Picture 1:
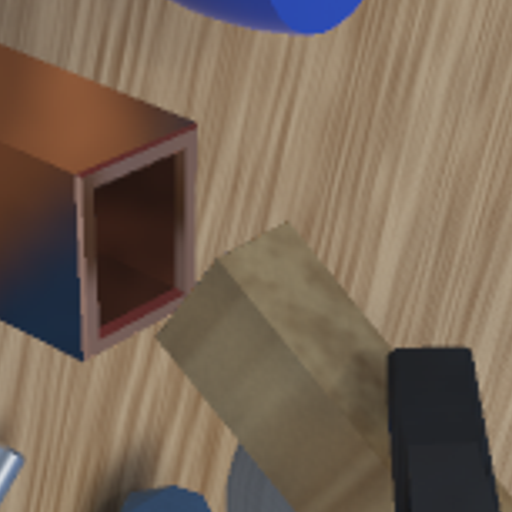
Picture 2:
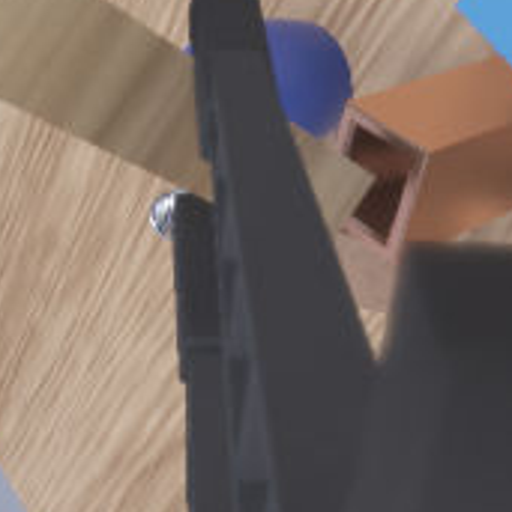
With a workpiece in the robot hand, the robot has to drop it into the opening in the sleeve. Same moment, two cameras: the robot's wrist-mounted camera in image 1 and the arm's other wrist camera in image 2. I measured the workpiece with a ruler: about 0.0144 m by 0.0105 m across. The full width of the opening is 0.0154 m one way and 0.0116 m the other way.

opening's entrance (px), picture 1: (142, 244)
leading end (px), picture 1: (220, 279)
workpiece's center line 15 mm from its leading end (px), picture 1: (315, 397)
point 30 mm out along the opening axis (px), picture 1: (380, 352)
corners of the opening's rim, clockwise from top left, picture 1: (99, 193), (181, 156), (181, 290), (104, 331)
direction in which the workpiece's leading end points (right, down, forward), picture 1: [-0.63, -0.78, 0.03]
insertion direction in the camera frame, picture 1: [-0.80, -0.41, 0.44]
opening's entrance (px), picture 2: (368, 183)
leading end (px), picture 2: (324, 199)
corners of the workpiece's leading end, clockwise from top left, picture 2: (325, 144), (376, 177), (323, 256), (274, 220)
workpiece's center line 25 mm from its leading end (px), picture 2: (244, 153)
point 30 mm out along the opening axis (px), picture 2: (232, 234)
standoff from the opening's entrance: 10.3 mm
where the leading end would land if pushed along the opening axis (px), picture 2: (368, 183)
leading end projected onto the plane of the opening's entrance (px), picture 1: (143, 243)

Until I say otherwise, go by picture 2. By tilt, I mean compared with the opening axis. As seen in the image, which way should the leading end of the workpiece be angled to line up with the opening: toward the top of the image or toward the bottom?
top

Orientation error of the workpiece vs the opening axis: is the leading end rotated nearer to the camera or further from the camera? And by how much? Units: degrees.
26 degrees further

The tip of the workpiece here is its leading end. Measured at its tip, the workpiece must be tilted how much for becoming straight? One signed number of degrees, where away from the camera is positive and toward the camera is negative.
-26°
